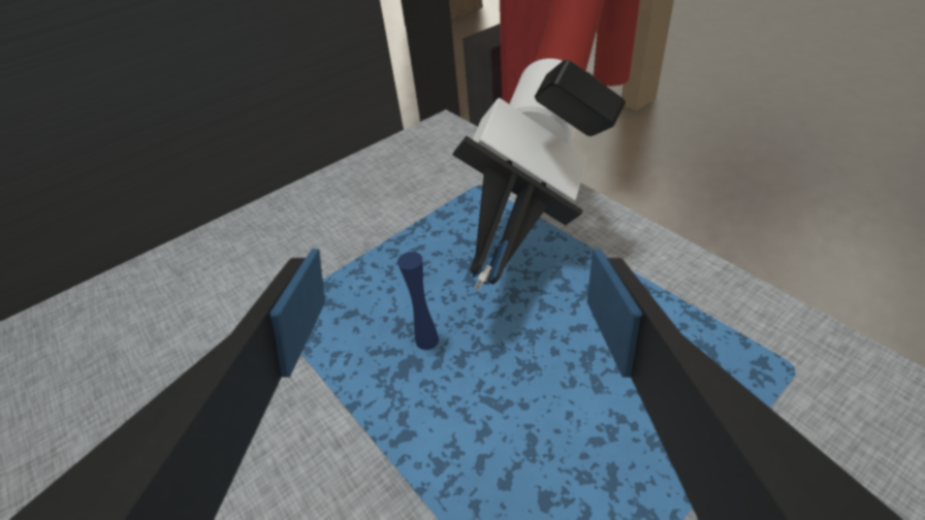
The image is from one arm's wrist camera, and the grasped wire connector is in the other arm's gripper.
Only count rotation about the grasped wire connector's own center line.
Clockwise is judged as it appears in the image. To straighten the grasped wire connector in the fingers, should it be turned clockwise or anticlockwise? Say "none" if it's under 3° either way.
Clockwise
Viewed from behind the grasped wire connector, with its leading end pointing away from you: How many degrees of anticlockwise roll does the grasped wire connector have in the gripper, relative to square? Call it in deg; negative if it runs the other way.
-16
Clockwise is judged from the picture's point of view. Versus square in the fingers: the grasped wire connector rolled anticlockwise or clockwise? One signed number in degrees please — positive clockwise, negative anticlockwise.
-16
